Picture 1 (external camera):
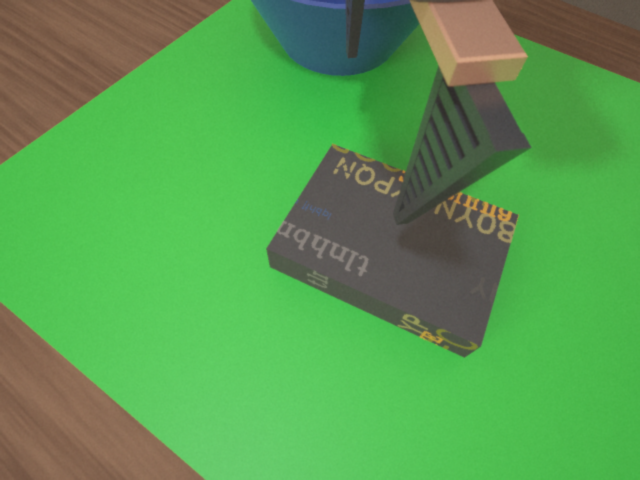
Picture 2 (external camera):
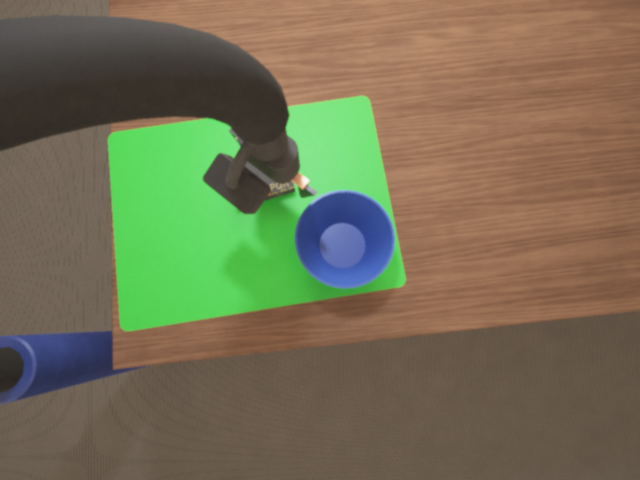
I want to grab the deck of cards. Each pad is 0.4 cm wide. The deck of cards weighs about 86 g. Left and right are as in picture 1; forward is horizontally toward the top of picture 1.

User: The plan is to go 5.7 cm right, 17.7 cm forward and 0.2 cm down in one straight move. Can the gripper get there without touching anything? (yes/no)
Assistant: no
